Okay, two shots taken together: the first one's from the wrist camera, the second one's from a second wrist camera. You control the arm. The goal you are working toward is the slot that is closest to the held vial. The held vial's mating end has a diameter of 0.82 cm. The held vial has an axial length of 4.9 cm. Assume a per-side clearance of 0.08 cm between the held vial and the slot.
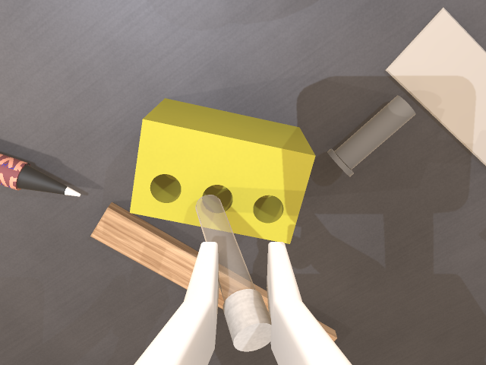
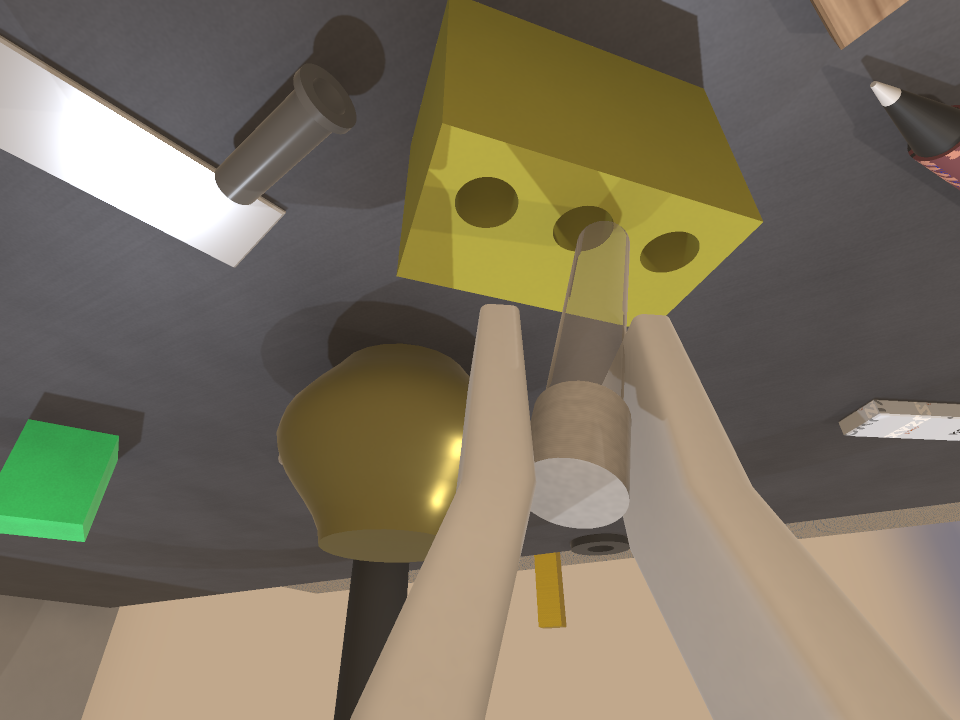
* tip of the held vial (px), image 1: [207, 204]
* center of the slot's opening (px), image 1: [217, 199]
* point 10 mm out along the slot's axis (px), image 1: [215, 212]
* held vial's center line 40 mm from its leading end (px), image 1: [243, 305]
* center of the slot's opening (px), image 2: [583, 229]
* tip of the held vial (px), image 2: [603, 242]
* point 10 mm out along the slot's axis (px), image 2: [590, 275]
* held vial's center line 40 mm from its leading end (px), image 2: [580, 421]
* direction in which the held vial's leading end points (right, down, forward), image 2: [0.24, -0.62, 0.75]
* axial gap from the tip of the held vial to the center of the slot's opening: 3 mm
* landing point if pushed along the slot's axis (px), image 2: [600, 229]
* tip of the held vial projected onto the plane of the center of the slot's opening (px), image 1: [208, 200]
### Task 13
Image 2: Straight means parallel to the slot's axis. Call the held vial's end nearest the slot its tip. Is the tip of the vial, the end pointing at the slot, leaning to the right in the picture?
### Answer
Yes
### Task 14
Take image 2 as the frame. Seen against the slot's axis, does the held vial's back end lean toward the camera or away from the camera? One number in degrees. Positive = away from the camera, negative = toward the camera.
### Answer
-21
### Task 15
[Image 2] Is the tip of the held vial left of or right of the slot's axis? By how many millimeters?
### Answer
right, 3 mm
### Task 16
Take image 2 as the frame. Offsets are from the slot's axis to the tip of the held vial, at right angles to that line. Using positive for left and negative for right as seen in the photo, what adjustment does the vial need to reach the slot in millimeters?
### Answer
+3 mm
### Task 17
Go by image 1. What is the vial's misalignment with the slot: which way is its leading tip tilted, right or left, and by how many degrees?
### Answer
Left, 18 degrees
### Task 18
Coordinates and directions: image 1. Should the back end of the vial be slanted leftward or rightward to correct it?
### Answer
It should be slanted leftward.
